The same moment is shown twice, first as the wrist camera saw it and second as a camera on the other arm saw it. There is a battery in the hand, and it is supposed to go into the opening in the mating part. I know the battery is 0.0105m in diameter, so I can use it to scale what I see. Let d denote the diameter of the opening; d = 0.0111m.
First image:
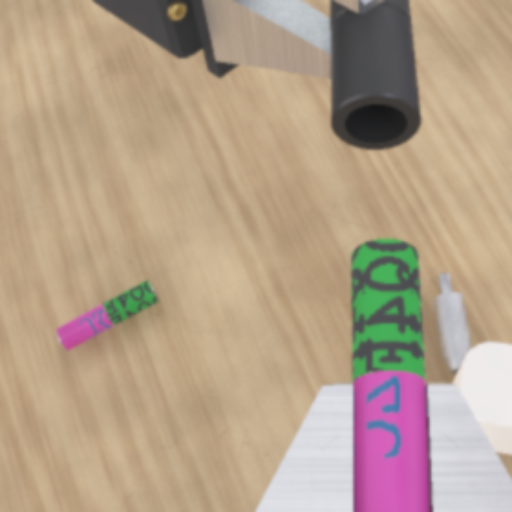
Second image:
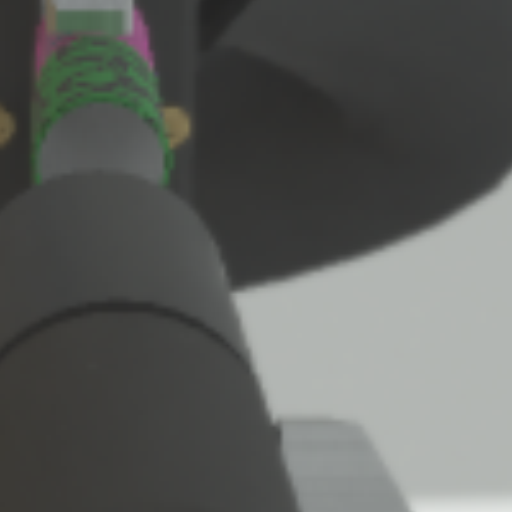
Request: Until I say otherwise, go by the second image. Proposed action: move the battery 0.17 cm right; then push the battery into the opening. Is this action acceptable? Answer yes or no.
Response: No. That move goes the wrong way. Move the battery 0.17 cm left. Then slide it straight in.
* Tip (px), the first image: [384, 254]
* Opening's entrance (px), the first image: [376, 124]
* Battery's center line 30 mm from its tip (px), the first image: [390, 441]
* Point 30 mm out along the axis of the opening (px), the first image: [382, 272]
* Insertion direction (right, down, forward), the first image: [0.00, -0.95, 0.32]
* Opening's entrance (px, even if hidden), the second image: [95, 292]
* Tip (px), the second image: [101, 163]
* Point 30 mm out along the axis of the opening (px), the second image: [78, 159]
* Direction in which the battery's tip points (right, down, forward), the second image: [-0.03, 0.39, -0.92]
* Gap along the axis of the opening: 2.76 cm
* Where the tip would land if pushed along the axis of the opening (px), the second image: [122, 286]
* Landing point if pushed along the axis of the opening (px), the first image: [378, 118]
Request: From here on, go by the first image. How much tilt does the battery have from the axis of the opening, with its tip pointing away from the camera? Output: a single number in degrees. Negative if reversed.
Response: 2
